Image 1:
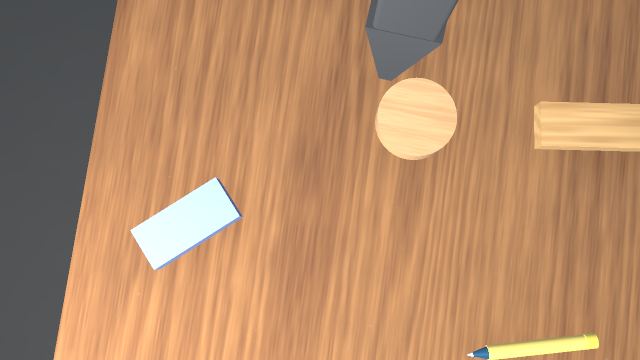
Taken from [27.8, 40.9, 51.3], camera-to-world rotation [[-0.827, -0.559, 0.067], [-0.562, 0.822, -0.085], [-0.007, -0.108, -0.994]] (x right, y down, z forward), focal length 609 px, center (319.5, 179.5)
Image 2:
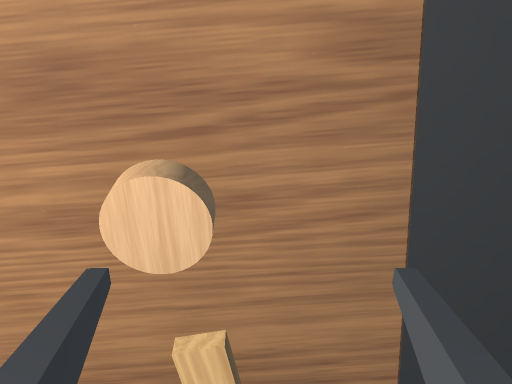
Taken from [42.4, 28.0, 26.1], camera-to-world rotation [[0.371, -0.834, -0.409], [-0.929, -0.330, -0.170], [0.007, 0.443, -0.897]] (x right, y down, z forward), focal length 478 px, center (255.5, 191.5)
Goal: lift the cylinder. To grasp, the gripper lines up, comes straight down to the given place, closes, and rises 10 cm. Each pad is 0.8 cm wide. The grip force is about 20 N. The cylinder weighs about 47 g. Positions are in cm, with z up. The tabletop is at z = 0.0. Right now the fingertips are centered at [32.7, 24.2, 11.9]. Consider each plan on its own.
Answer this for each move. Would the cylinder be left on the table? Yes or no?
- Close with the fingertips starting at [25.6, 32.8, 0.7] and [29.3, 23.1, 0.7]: No
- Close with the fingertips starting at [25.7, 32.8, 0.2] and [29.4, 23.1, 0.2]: No
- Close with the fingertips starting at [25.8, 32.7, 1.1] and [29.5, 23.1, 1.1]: No
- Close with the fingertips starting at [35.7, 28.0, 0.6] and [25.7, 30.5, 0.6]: Yes
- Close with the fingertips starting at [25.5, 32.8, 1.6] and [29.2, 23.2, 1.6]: No
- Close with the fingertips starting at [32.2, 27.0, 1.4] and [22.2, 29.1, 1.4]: No
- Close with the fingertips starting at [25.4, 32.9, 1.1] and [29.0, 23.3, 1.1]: No
